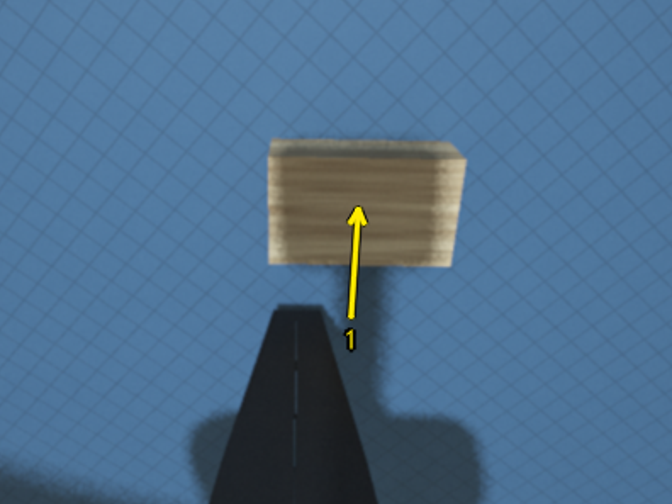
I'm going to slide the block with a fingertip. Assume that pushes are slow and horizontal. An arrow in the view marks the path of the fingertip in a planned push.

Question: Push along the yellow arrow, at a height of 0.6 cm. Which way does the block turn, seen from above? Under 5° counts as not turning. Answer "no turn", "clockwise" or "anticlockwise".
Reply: no turn
